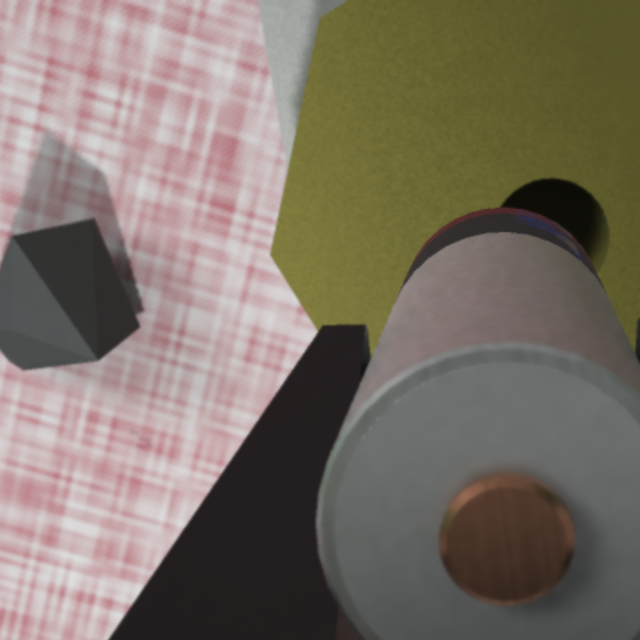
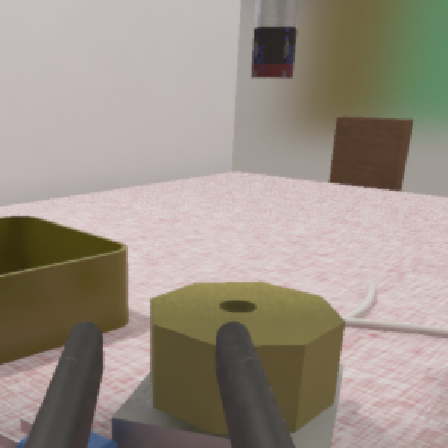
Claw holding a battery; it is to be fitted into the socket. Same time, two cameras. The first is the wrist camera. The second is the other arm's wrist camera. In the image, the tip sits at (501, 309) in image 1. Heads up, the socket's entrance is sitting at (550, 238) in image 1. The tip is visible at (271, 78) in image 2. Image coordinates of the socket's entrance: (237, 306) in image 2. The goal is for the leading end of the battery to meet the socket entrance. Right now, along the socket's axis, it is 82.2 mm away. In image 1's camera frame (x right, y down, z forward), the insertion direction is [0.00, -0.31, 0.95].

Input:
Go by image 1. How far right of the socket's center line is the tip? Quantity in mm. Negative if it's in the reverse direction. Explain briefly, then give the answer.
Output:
Tip at (501, 309), socket at (550, 238)
Gap along the axis ≈ 82.2 mm
Pushed straight in, it lands at (499, 200)
Its miss has a component of 51.0 px left
Scale that way ≈ 7.84 px/mm
Offset = 51.0 / 7.84 = 6.5 mm
=> -6.5
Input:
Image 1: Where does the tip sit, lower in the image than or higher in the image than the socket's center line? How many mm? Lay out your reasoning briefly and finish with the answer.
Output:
Tip at (501, 309), socket at (550, 238)
Gap along the axis ≈ 82.2 mm
Pushed straight in, it lands at (499, 200)
Its miss has a component of 37.9 px up in the image
Scale that way ≈ 7.98 px/mm
Offset = 37.9 / 7.98 = 4.7 mm
=> higher, 4.7 mm
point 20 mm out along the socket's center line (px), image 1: (556, 259)
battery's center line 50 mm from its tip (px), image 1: (506, 533)
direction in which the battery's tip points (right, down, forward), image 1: [0.00, -0.31, 0.95]
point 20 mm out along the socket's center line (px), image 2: (240, 257)
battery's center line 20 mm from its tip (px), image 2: (276, 11)
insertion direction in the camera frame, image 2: [0.00, 0.91, 0.42]
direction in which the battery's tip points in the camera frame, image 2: [0.00, 0.91, 0.42]
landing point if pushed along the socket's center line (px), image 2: (254, 303)
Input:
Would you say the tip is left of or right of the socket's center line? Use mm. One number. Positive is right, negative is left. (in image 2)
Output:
6.6
